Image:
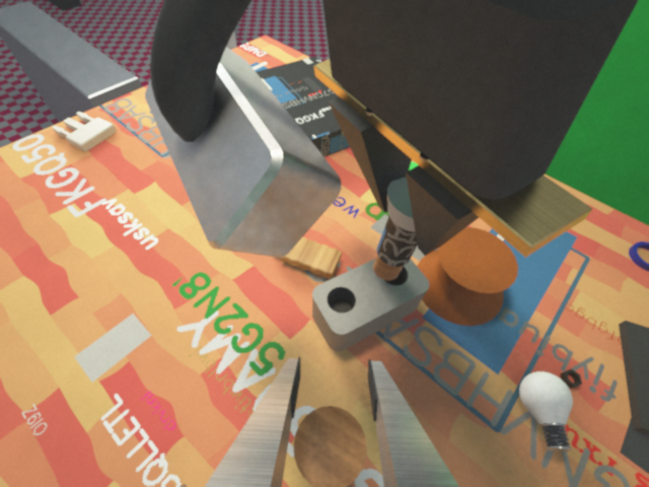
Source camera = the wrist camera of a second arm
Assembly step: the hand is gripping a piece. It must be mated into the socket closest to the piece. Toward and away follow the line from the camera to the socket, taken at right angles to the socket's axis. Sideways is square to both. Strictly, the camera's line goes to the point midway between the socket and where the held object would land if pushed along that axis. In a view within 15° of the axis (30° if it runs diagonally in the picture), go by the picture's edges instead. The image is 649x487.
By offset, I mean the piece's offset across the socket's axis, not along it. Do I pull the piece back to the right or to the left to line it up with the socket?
right
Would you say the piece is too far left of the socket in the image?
Yes
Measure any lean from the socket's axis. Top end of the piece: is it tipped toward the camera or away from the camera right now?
away
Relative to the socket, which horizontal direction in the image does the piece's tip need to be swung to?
Right
